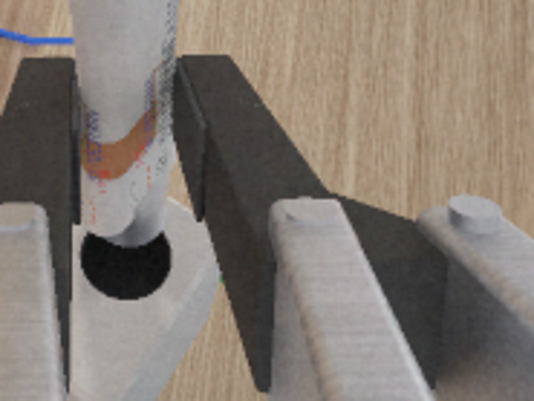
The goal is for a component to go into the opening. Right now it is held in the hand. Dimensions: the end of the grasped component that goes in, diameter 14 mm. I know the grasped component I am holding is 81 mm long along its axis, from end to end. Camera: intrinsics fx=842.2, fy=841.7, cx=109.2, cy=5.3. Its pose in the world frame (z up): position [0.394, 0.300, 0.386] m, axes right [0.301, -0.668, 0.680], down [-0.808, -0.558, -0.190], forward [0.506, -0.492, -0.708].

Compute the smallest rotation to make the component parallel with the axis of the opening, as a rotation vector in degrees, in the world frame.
[3, 0, -1]

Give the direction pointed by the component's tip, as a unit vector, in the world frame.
[-0.17, -0.75, -0.64]

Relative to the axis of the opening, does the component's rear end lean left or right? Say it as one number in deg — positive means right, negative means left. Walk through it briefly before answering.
Tip at (129, 213)
50 mm back along its center line: (128, 41)
If it were straight, that would be at (144, 42)
The difference has a component of 16.5 px left
At about 6.99 px/mm, that's 16.5 / 6.99 = 2.4 mm
Its rear end leans asin(2.4 / 50) = 3° that way, so its tip points right
Final answer: -3

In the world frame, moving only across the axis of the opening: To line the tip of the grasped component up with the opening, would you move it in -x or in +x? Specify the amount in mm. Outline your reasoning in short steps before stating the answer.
Move right ≈ 0.2 mm, along [0.20, -0.69, 0.69]
Move away from the camera ≈ -7.3 mm, along [0.96, 0.01, -0.27]
x: 0.2 × 0.2 + -7.3 × 0.96 = -7.0 mm
Final answer: -x, 7.0 mm

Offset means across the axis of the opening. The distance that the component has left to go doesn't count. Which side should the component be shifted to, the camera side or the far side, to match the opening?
The camera side, 7.3 mm.

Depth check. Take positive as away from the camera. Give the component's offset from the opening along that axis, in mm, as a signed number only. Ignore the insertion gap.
+7.3

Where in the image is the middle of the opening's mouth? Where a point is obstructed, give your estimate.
(126, 255)

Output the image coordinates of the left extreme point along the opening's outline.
(83, 250)

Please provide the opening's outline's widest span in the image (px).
87 px

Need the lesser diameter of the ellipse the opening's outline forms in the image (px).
81 px

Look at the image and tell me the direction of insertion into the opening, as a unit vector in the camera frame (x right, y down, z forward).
[-0.03, 0.67, 0.74]

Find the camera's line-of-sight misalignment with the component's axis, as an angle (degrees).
29°

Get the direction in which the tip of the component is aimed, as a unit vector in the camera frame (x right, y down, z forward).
[0.02, 0.68, 0.74]

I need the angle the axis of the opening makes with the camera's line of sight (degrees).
26°

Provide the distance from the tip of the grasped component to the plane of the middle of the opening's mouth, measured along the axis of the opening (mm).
2.1 mm

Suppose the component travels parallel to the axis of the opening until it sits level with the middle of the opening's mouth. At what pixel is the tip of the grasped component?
(128, 219)

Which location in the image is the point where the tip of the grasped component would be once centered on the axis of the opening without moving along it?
(126, 250)

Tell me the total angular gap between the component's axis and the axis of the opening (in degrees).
3°
